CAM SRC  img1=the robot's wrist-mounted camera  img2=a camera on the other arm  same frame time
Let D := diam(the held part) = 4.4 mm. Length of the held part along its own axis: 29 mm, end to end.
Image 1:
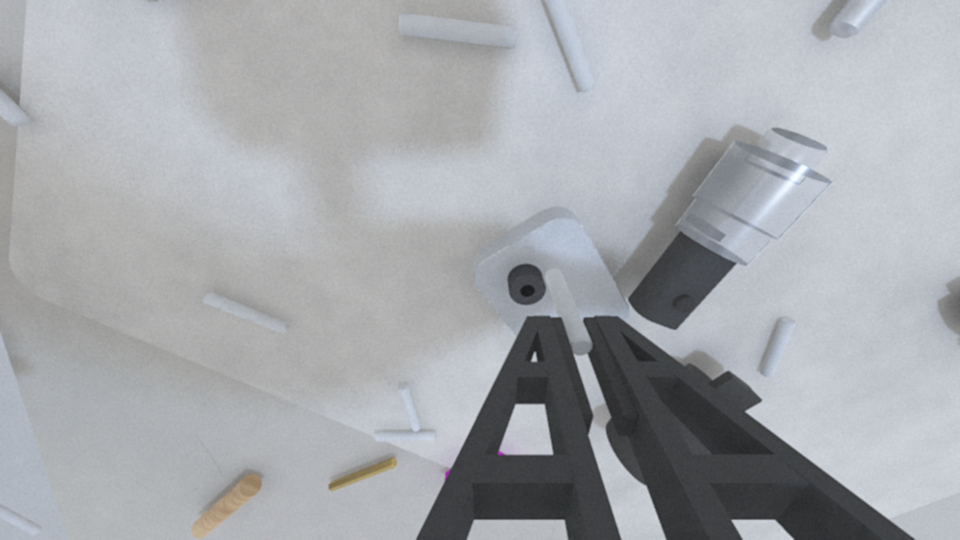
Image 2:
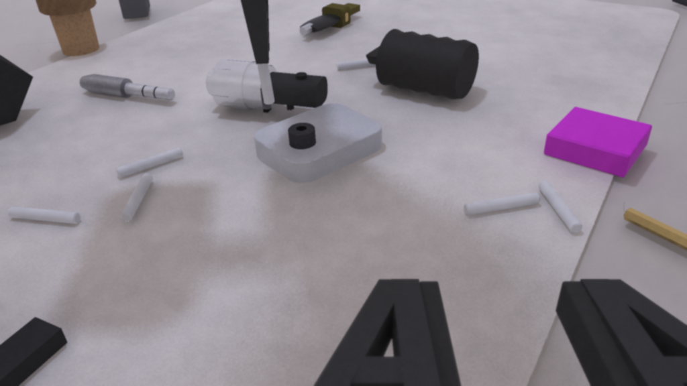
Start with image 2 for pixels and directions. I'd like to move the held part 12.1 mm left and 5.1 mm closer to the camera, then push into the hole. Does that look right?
Not yet. That move goes the wrong way. Tilt the held part's tail end 3° right, pivoting on its tip. Move the held part 12.1 mm right and 5.1 mm closer to the camera. Then guide it straight in.
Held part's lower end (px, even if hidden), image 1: (553, 274)
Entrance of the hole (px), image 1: (527, 290)
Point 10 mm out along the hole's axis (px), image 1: (531, 310)
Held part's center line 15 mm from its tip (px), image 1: (565, 306)
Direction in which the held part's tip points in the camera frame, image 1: [0.01, -0.45, 0.89]
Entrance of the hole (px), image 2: (301, 128)
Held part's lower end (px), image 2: (269, 102)
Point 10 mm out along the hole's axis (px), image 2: (299, 106)
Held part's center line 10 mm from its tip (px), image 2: (265, 80)
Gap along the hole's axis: 10.7 mm
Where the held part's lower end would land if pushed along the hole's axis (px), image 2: (272, 125)
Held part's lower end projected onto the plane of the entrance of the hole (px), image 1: (546, 255)
